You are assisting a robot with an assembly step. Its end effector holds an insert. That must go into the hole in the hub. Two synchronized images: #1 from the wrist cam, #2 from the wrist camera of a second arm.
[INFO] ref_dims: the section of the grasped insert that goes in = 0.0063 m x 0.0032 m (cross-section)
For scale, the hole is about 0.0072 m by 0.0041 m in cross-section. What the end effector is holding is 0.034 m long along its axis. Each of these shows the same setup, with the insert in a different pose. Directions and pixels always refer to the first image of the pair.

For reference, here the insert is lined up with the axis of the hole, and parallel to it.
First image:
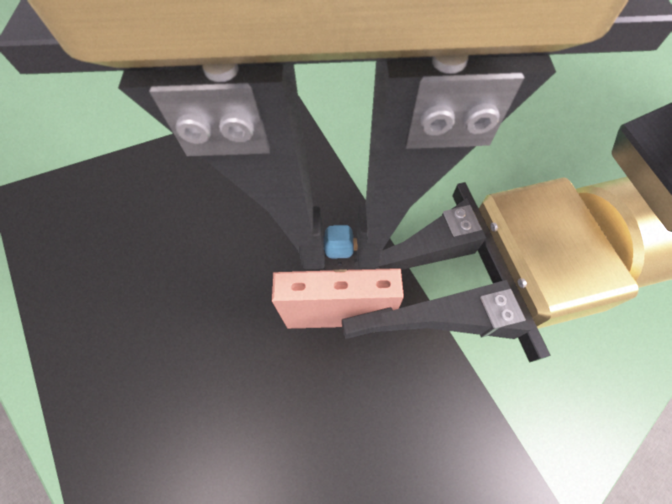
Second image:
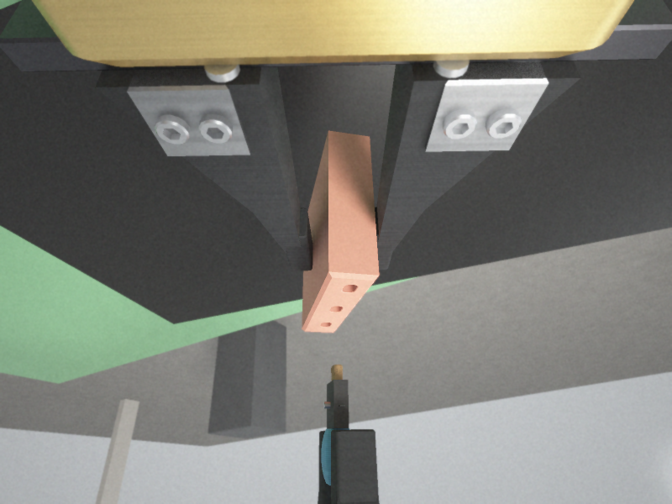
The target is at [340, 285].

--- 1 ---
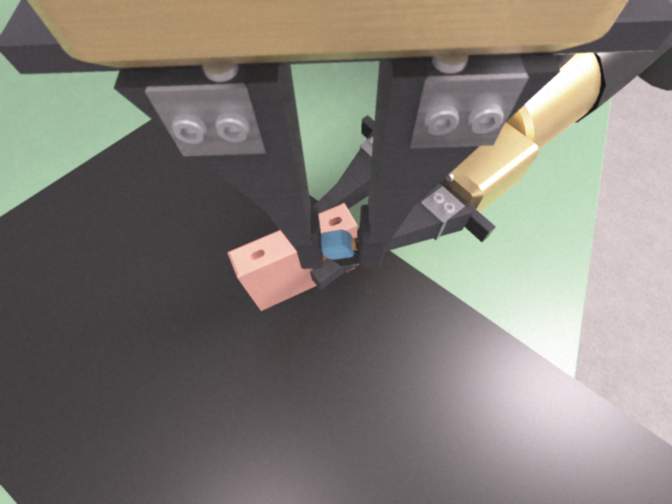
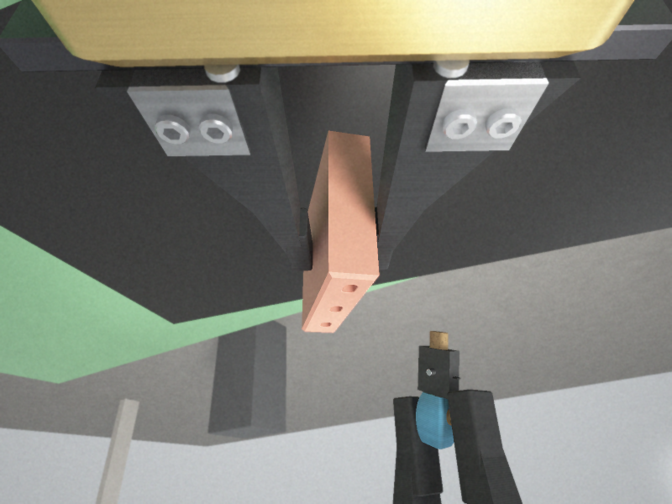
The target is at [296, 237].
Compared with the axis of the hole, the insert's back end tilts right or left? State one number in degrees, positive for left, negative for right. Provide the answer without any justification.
19
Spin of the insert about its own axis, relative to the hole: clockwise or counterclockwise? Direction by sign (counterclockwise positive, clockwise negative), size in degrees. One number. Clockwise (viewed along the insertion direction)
-25
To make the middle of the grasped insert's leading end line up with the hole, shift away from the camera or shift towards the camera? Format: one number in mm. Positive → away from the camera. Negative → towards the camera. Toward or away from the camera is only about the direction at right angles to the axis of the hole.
22.0
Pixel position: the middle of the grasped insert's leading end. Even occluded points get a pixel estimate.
[357, 262]
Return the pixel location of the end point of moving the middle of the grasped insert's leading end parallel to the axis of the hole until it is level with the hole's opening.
[356, 272]

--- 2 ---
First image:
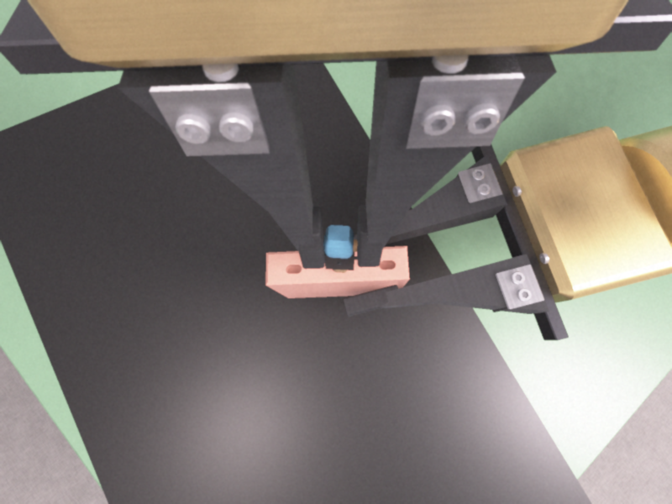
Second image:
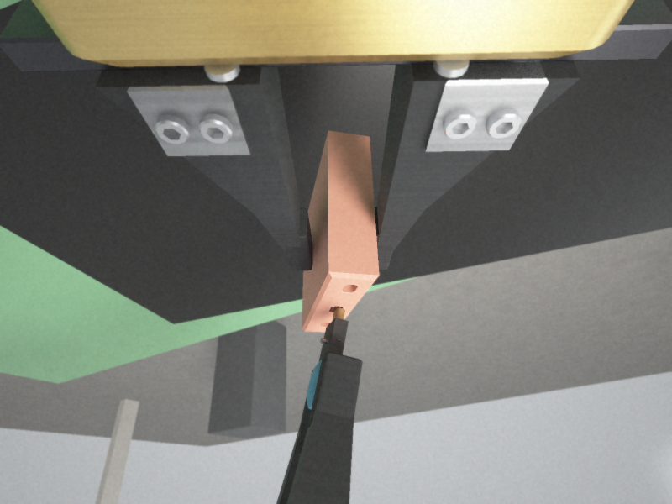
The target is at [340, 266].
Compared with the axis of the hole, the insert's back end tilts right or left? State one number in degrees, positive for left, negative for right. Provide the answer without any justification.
-2
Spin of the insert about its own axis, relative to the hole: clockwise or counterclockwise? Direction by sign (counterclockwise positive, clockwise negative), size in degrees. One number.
-5
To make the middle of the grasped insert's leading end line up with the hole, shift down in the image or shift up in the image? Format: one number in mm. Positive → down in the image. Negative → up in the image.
-1.3
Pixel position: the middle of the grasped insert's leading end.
[340, 269]
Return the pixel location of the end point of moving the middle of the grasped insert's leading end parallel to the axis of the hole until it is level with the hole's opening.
[340, 269]
